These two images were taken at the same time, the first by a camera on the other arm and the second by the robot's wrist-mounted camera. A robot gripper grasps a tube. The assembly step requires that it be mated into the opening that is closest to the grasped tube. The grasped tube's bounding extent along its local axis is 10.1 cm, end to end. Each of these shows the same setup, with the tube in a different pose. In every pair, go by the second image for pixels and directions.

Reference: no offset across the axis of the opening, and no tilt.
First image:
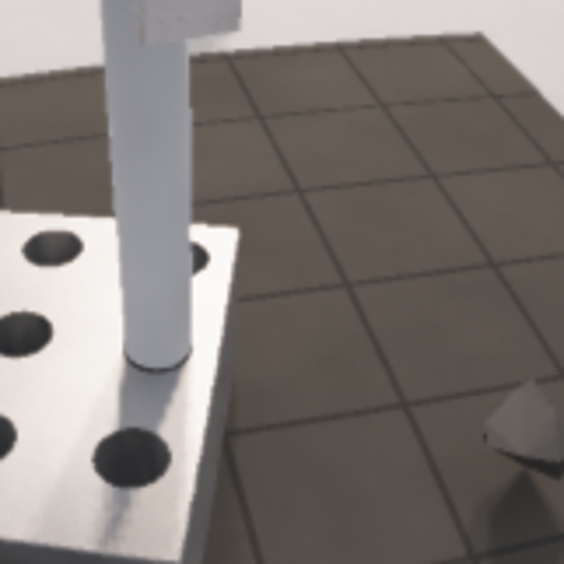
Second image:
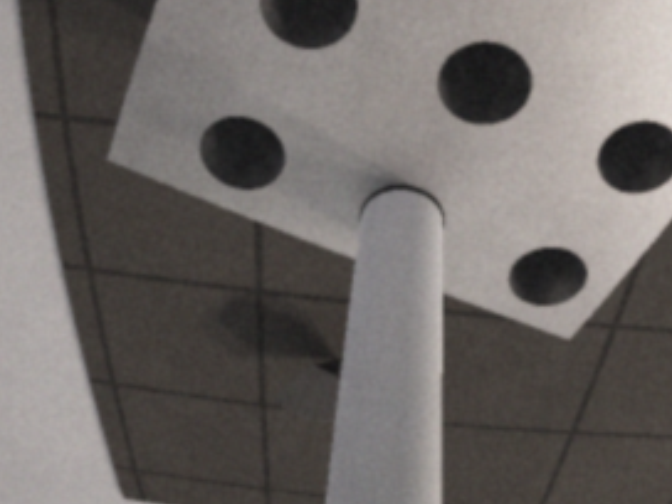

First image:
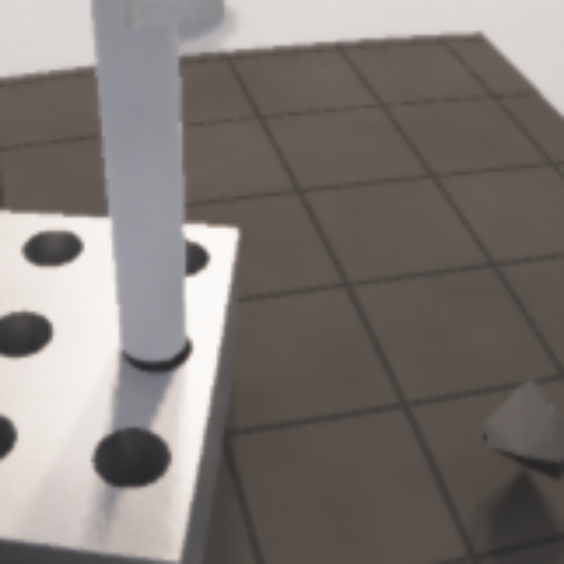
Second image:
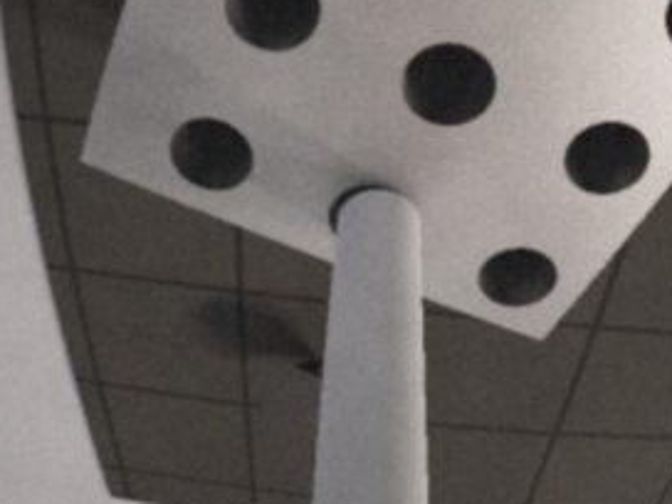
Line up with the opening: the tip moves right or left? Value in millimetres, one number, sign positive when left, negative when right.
1
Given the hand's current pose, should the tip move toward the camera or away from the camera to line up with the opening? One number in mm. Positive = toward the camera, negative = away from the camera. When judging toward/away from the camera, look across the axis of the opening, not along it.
-1
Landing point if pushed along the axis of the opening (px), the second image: [379, 217]

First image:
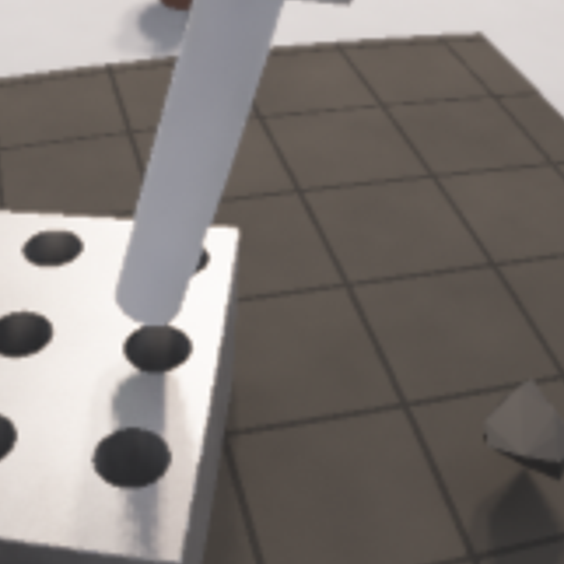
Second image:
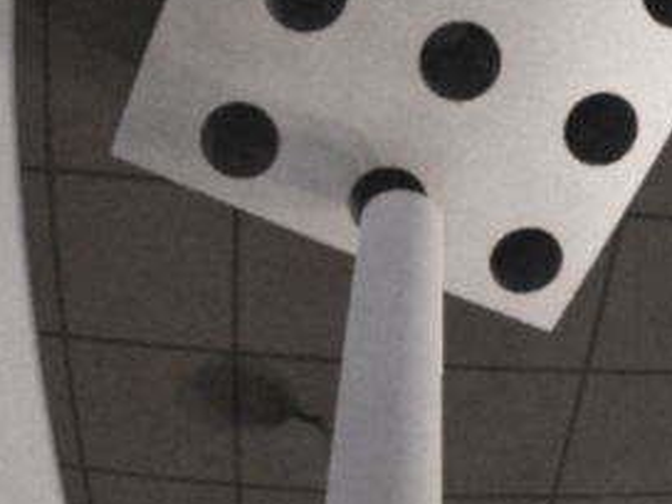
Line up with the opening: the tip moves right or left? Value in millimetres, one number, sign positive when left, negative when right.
2
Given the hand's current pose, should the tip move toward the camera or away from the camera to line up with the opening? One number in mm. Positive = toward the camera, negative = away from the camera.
-1
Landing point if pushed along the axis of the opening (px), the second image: [399, 196]

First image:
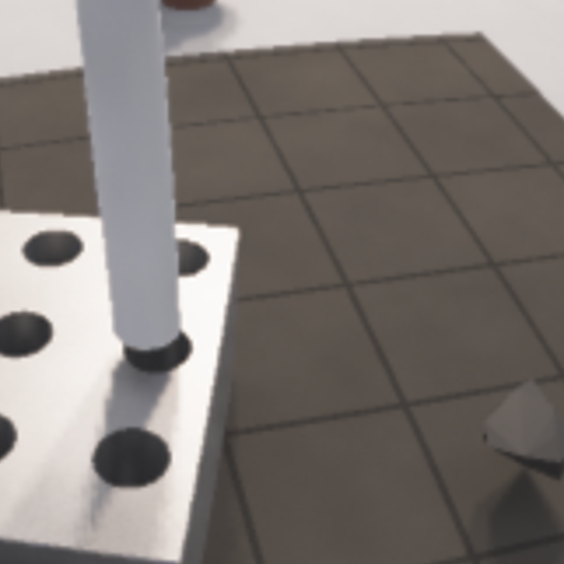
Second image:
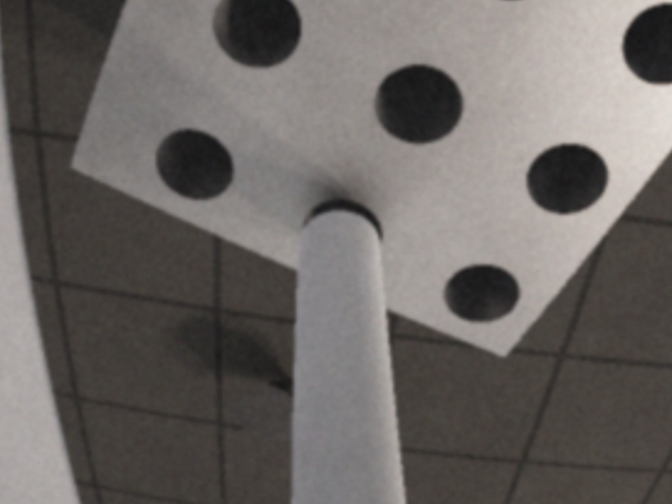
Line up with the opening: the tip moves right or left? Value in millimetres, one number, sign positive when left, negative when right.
0
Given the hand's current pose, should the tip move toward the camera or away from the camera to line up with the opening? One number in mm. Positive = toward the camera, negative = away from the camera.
-2
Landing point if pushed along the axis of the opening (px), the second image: [342, 223]

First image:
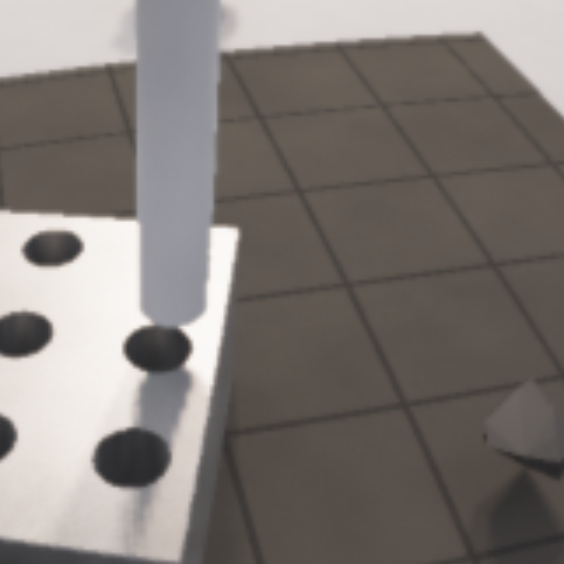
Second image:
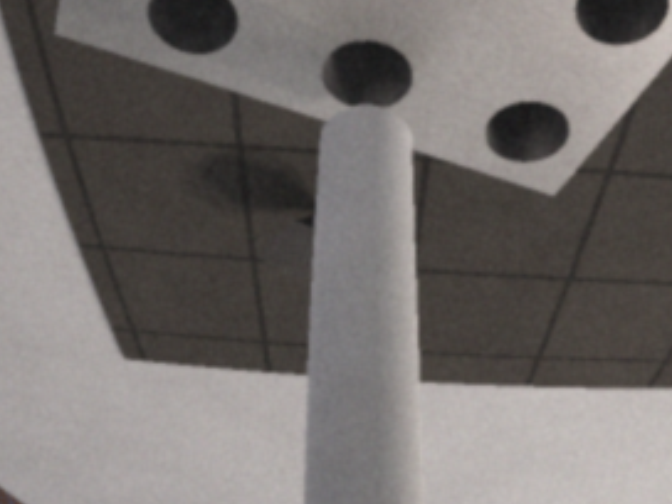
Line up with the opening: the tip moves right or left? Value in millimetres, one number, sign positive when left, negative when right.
1
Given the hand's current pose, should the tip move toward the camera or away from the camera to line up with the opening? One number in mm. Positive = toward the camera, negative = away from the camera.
3
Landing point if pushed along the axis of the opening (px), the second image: [369, 92]
